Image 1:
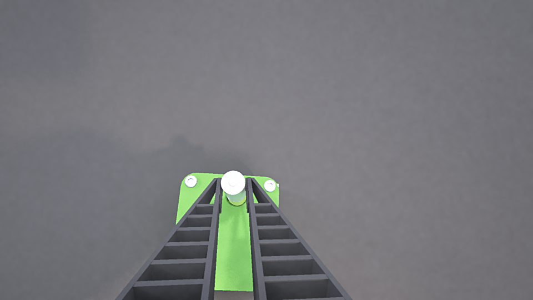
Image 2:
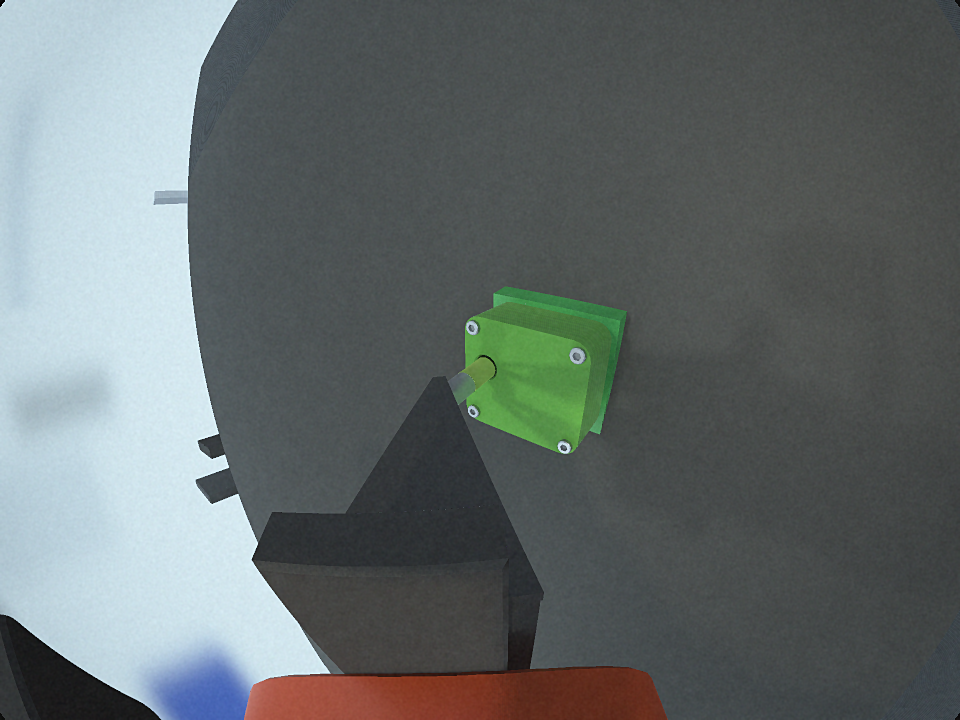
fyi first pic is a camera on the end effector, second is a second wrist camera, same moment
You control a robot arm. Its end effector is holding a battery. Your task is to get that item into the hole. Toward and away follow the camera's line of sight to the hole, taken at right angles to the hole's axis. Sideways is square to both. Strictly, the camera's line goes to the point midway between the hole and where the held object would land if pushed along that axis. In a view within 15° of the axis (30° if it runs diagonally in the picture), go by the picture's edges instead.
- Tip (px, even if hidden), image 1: (237, 196)
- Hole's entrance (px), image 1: (236, 195)
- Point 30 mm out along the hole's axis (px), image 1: (236, 183)
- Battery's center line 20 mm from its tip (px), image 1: (235, 190)
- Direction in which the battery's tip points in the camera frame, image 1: [-0.05, 0.27, 0.96]
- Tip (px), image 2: (485, 367)
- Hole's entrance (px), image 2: (485, 367)
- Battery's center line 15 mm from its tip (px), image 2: (467, 381)
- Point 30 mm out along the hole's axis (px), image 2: (443, 394)
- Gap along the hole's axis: 0.4 mm
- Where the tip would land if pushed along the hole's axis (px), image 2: (486, 366)
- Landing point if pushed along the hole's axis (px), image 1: (237, 196)

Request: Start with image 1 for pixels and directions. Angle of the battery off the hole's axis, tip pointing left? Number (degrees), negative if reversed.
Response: -2

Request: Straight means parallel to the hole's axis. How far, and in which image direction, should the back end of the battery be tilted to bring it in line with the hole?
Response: 2° to the right

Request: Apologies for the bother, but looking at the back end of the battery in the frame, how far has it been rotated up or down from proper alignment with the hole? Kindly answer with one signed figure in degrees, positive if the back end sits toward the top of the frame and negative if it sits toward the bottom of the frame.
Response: -3°
